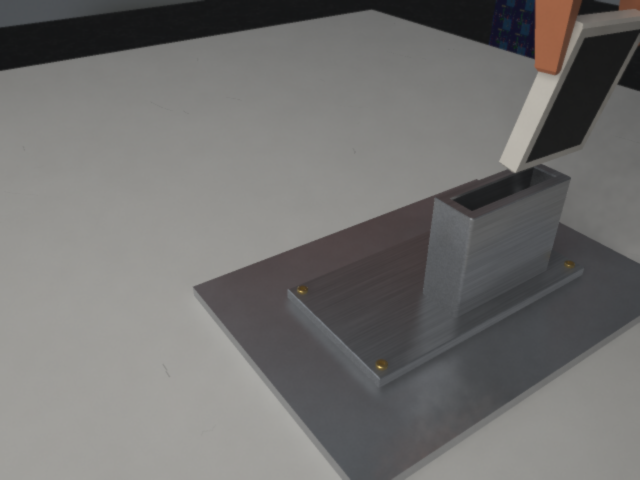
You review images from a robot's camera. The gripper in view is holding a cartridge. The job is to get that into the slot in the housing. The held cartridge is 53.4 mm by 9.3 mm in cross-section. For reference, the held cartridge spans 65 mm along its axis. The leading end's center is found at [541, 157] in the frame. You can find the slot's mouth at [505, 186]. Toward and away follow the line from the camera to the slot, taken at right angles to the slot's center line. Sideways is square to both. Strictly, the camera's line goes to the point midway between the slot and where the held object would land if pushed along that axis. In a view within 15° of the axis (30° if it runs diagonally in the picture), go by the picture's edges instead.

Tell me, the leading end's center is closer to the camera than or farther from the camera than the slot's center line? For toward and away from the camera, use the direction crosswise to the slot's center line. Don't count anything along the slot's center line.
farther
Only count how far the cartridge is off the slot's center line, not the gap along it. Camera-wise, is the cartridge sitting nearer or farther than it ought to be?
farther
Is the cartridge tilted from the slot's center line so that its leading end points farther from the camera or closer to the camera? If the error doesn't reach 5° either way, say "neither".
neither
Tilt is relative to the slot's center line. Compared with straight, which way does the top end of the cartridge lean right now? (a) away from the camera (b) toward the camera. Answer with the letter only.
b
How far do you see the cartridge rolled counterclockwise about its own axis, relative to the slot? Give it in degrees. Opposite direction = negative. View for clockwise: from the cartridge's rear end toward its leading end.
3
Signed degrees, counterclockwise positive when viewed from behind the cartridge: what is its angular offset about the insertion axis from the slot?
+3
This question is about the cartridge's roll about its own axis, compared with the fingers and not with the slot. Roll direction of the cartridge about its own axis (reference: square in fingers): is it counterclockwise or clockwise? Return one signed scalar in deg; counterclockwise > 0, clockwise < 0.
0
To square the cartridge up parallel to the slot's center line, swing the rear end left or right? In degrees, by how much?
11° left
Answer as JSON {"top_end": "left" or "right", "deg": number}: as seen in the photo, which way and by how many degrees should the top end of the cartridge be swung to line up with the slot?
{"top_end": "left", "deg": 11}
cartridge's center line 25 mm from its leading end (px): [565, 108]
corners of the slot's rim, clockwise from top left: [451, 198], [534, 166], [554, 175], [471, 210]
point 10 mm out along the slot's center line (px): [509, 167]
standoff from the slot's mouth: 11.1 mm
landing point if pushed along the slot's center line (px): [536, 179]
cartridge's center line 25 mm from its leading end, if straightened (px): [553, 105]
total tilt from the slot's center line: 12°
